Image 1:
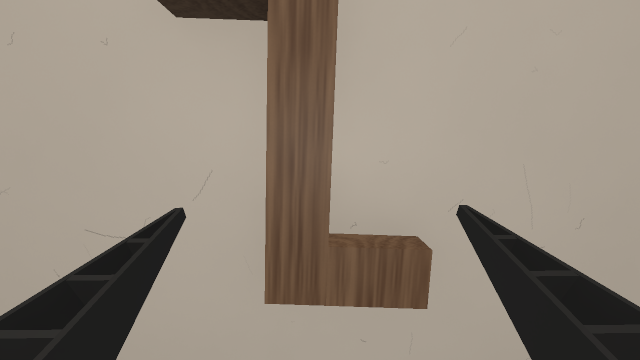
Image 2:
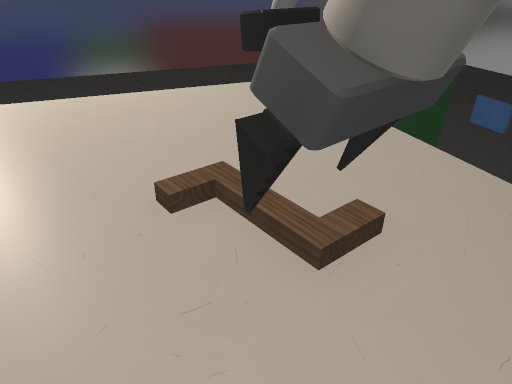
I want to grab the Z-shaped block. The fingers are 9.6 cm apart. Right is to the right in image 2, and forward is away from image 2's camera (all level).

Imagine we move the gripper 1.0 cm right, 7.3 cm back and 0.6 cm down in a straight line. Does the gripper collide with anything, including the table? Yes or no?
No
